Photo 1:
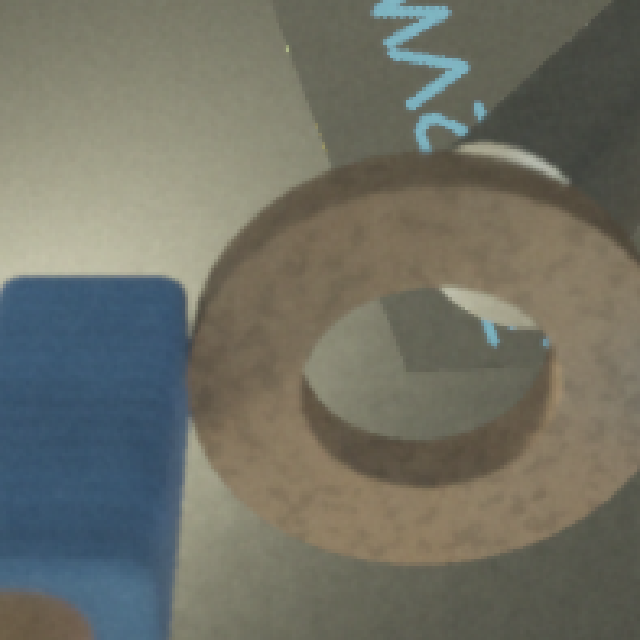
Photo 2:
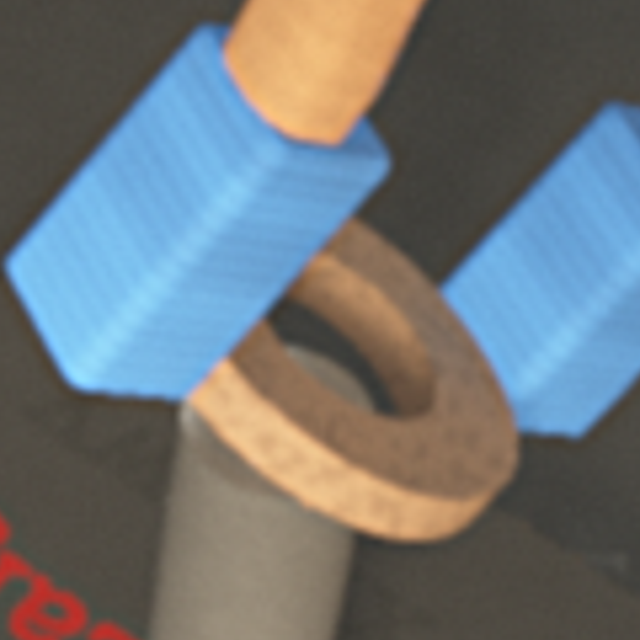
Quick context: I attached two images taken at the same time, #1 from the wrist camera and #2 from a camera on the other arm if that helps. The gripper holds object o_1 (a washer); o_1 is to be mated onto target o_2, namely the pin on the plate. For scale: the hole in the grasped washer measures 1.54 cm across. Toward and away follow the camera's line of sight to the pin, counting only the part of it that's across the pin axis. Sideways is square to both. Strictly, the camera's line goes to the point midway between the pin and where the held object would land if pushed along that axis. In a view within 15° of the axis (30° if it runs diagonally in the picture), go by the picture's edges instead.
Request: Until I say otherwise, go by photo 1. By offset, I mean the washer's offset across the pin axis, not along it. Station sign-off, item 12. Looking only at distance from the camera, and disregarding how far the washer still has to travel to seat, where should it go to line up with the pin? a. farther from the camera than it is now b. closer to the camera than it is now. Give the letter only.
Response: b

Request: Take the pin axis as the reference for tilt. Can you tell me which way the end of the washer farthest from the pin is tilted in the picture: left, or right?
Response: Right

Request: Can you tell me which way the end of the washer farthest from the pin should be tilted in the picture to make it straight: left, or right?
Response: Left

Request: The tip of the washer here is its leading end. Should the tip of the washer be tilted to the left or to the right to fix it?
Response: The tip should be tilted to the right.
